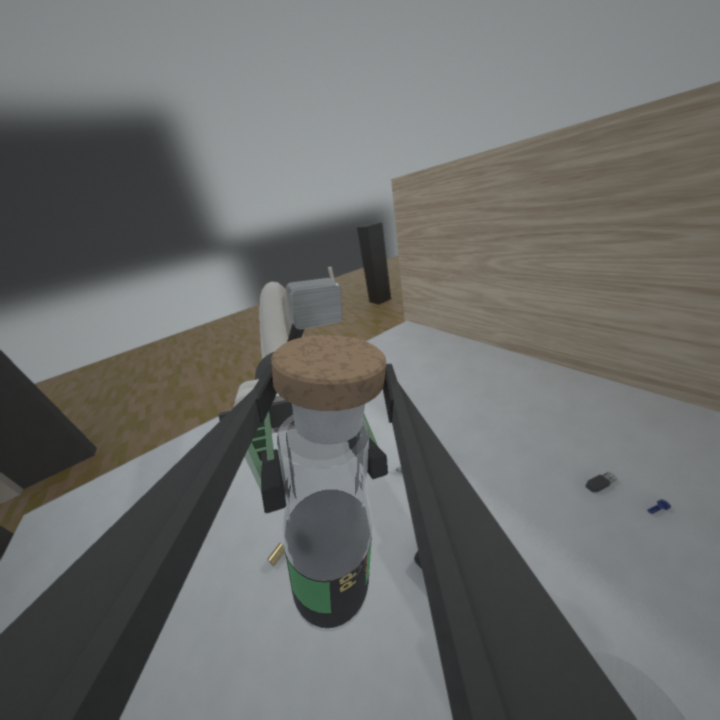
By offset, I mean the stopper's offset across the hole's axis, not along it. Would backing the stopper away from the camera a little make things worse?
Yes
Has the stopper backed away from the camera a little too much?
Yes
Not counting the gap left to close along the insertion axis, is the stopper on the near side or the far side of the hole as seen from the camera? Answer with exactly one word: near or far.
far
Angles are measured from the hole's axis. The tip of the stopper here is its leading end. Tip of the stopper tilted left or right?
Left
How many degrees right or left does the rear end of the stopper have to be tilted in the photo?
3° left.
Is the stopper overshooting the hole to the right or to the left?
right
